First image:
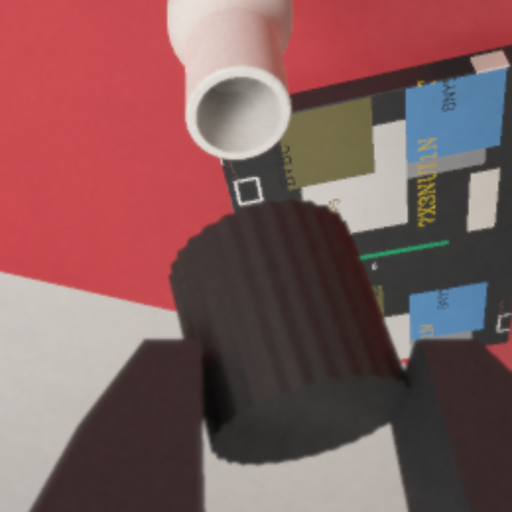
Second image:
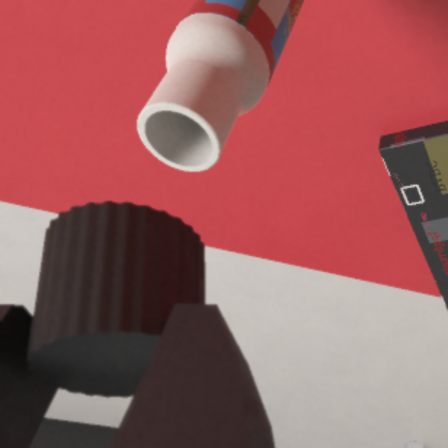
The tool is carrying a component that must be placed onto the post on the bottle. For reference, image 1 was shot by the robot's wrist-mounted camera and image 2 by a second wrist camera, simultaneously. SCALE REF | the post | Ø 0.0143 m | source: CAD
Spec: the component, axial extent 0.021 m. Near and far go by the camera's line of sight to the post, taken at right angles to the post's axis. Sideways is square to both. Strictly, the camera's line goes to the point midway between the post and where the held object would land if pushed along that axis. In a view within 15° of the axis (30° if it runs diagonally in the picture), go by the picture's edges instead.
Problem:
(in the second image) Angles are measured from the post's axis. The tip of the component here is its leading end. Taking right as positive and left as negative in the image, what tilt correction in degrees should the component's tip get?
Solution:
17°

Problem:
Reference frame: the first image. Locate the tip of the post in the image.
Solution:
(238, 116)

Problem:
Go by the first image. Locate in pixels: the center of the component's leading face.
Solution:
(258, 261)

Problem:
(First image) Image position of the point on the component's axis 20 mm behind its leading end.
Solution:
(308, 419)

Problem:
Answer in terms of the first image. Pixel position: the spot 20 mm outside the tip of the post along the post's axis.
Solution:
(246, 212)

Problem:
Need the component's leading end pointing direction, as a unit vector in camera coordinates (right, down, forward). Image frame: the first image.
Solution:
[-0.21, -0.88, 0.44]

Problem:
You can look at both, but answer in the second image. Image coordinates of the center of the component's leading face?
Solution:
(130, 246)

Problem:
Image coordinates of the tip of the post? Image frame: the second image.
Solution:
(179, 139)

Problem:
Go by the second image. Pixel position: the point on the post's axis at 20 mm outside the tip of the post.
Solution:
(140, 210)

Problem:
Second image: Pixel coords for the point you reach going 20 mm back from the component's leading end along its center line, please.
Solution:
(122, 363)

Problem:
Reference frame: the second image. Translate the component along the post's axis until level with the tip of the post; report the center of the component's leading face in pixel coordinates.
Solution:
(185, 142)

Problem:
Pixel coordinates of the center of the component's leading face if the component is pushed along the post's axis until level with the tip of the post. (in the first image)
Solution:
(245, 120)
